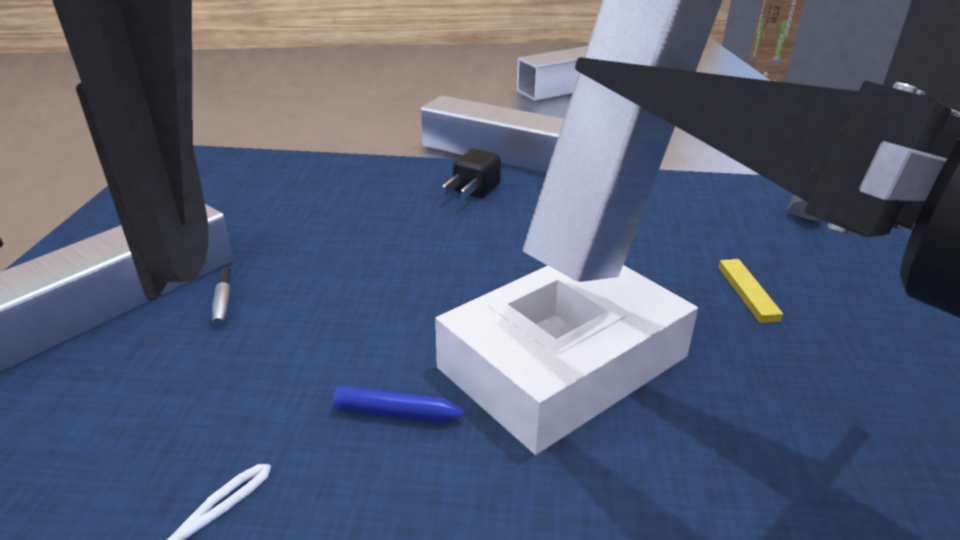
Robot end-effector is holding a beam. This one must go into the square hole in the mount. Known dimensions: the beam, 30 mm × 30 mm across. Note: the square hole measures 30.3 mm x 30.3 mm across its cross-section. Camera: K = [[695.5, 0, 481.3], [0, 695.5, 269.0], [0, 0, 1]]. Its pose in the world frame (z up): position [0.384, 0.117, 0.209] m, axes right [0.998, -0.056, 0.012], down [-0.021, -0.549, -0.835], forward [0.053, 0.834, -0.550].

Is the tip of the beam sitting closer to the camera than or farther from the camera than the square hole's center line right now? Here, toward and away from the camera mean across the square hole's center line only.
Closer
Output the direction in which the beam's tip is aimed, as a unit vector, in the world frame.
[-0.27, -0.21, -0.94]
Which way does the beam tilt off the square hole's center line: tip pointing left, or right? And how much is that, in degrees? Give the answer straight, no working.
13° left
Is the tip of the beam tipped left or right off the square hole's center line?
Left
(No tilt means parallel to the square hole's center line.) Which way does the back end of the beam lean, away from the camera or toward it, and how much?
Away from the camera, 15 degrees.
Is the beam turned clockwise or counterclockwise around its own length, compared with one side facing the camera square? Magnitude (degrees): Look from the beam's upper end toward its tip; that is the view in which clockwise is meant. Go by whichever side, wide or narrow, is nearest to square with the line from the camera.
32° clockwise
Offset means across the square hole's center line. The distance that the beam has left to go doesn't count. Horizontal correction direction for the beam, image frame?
left
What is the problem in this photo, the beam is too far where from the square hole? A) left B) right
B
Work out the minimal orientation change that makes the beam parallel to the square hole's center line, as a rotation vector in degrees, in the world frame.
[12, -16, 0]
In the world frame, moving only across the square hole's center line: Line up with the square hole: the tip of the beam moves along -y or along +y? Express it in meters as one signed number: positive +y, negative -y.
0.0044
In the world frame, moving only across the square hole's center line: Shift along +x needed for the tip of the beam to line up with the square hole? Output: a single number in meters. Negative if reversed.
-0.0031
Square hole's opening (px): [557, 307]
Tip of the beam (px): [570, 263]
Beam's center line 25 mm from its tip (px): [591, 204]
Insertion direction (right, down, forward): [-0.01, 0.84, 0.55]
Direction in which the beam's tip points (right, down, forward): [-0.27, 0.90, 0.33]
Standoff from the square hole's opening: 0.0250 m
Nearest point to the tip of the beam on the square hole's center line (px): [561, 257]
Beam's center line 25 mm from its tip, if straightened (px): [576, 208]
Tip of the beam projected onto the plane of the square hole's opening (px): [566, 313]
